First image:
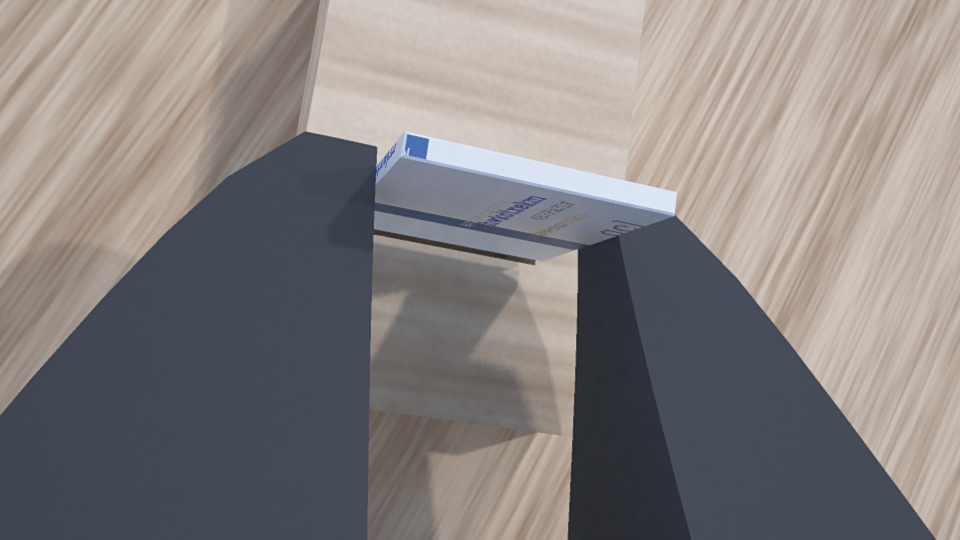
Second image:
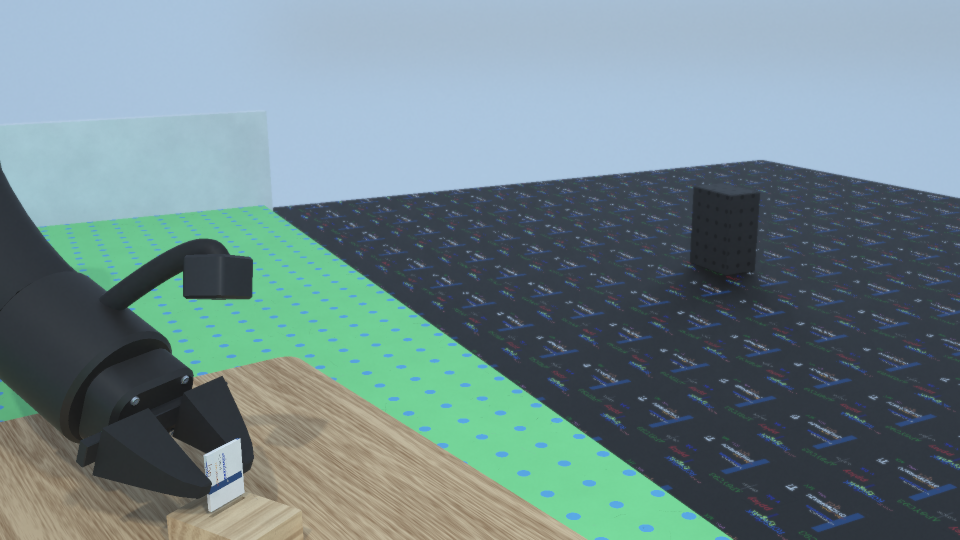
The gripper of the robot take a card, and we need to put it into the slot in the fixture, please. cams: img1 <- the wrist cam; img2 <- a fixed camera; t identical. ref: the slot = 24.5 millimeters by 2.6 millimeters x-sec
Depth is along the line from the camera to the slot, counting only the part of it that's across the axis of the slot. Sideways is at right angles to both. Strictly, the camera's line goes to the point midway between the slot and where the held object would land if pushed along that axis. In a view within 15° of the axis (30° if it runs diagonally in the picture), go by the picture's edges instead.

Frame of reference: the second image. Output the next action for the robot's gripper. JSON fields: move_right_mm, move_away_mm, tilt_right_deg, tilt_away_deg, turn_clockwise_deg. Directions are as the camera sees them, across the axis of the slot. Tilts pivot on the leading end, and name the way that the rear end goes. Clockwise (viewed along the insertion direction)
{"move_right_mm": 0.1, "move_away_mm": -0.1, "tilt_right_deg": 0, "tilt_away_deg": 0, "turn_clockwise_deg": 0}
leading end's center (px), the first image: x=446, y=234
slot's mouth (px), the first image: x=440, y=236
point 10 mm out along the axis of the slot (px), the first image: x=463, y=222
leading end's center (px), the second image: x=226, y=501
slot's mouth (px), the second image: x=227, y=506
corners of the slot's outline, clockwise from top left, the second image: x=208, y=516, x=242, y=496, x=245, y=497, x=211, y=517
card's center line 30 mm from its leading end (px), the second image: x=222, y=450
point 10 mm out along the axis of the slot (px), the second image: x=225, y=489
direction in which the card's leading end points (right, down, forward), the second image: [0.00, 0.97, 0.26]
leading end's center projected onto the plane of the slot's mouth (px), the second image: x=227, y=506
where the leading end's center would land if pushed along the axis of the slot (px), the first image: x=440, y=237
